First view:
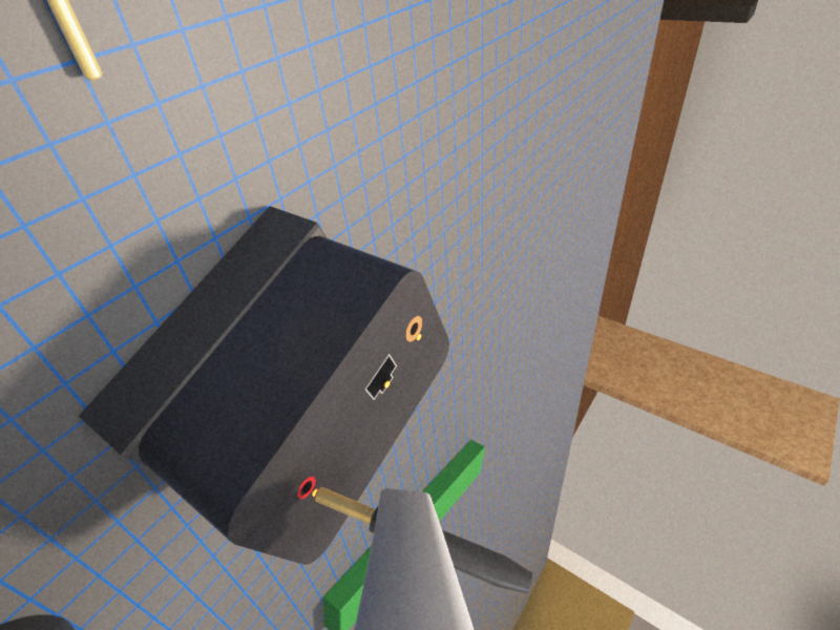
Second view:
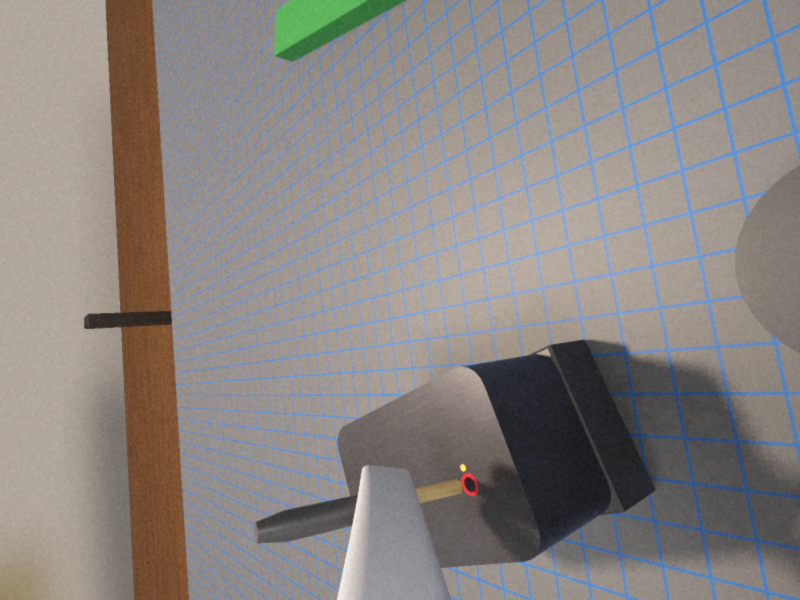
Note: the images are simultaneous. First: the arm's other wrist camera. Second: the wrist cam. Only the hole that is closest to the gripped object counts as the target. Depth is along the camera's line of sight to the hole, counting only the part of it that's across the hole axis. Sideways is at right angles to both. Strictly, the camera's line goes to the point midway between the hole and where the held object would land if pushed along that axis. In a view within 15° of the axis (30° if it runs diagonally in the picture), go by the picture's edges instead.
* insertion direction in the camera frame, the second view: [0.77, -0.01, 0.64]
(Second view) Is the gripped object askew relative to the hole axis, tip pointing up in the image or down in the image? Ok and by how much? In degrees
down, 7°
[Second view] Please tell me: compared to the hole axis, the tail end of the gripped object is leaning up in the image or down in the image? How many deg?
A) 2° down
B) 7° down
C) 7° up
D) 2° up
C
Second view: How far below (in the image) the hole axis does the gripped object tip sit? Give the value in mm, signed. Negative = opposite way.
-0.6
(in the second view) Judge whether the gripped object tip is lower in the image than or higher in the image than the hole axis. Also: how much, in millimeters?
higher, 0.6 mm
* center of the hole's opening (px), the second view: [469, 484]
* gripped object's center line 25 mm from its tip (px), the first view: [399, 528]
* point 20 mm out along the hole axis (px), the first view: [360, 527]
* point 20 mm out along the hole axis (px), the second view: [421, 504]
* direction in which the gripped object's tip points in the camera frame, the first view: [-0.92, -0.24, 0.32]
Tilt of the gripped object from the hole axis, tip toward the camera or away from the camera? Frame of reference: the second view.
toward
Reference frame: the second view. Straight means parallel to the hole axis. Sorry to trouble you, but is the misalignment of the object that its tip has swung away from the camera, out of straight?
No
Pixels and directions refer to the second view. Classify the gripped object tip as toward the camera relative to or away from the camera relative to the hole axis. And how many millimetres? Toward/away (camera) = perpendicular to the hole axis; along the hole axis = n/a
away, 0.4 mm
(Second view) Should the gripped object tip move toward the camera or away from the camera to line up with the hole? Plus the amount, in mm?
toward, 0.4 mm
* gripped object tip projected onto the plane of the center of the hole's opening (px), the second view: [468, 482]
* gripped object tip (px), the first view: [317, 493]
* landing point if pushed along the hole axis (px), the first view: [308, 486]
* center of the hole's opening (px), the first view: [306, 487]
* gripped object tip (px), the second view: [460, 486]
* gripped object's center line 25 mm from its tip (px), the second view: [384, 503]
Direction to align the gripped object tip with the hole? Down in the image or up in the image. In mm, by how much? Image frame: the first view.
down, 0.5 mm
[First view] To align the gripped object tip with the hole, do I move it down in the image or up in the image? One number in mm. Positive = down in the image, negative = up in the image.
0.5
